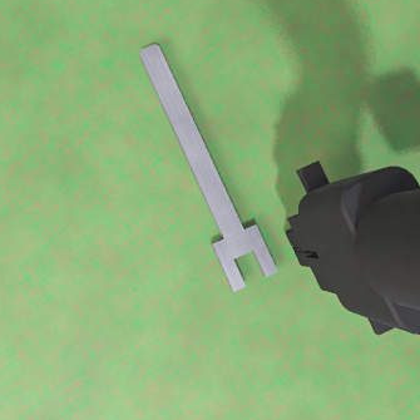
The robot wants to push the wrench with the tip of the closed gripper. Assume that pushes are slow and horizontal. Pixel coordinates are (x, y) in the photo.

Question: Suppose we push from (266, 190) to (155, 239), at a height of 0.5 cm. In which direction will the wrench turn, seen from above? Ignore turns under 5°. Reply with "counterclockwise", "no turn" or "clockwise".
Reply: clockwise
